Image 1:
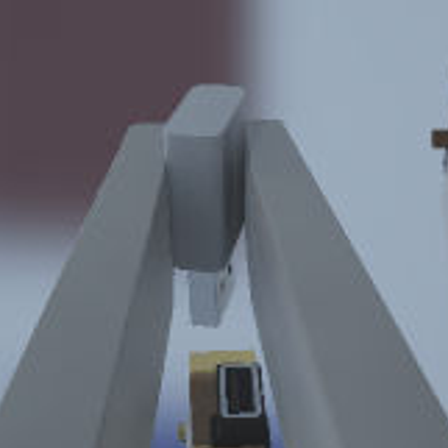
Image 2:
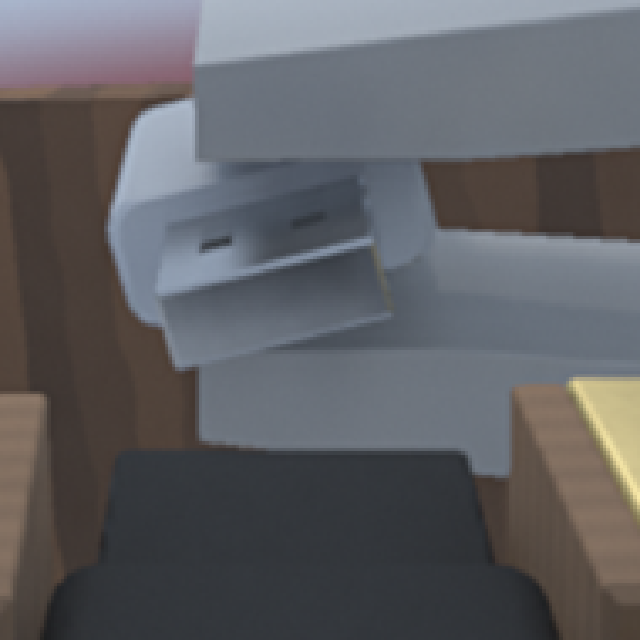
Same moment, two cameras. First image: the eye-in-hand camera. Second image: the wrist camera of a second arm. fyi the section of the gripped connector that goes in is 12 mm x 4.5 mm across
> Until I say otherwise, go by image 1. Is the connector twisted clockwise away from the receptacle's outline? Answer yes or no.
Yes

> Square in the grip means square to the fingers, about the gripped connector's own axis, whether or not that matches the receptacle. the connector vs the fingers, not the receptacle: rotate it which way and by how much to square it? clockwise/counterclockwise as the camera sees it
counterclockwise, 15°

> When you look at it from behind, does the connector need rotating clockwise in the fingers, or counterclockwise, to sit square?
counterclockwise

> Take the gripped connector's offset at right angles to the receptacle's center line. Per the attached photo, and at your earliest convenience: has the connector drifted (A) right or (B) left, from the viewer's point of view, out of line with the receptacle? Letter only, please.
B

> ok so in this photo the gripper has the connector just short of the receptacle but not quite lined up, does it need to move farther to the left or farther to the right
farther to the right
